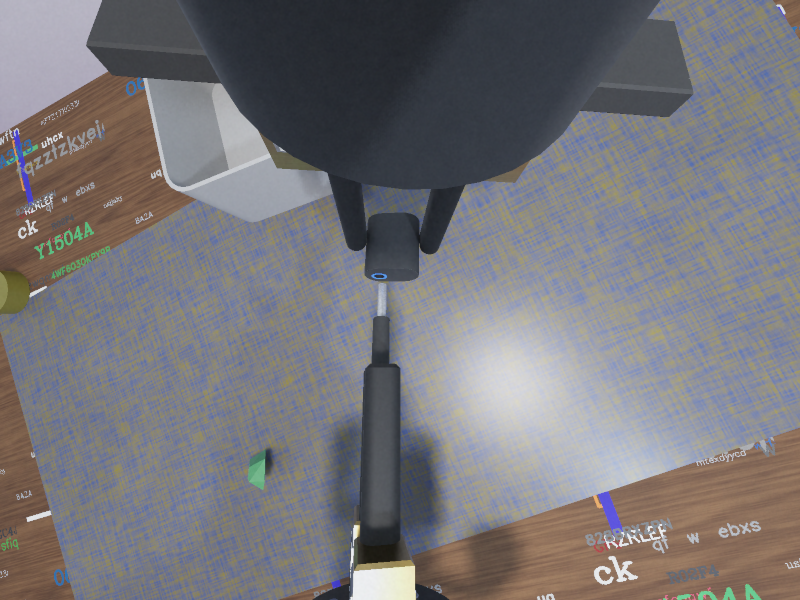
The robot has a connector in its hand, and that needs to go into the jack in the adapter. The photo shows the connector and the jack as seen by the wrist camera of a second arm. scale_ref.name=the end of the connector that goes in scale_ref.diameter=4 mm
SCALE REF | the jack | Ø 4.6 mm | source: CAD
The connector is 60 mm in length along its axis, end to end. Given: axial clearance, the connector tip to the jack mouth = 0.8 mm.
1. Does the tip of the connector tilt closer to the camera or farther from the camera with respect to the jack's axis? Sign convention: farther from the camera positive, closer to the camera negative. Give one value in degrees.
+11
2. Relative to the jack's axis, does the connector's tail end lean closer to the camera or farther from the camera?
closer
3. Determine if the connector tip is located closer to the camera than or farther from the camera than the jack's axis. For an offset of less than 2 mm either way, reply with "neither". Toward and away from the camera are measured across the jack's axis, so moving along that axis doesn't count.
farther
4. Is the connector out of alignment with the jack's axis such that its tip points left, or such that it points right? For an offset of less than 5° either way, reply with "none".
none
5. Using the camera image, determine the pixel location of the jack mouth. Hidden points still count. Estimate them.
[379, 276]
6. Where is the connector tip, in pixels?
[382, 284]
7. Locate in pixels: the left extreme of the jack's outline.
[374, 275]
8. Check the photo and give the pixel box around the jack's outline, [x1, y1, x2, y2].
[374, 274, 384, 278]
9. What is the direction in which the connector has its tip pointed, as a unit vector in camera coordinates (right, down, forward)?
[-0.01, -0.88, 0.47]
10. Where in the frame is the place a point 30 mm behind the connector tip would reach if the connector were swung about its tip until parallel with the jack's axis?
[379, 348]
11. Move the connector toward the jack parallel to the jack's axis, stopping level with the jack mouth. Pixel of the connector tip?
[382, 282]
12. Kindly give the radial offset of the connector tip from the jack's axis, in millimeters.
8 mm
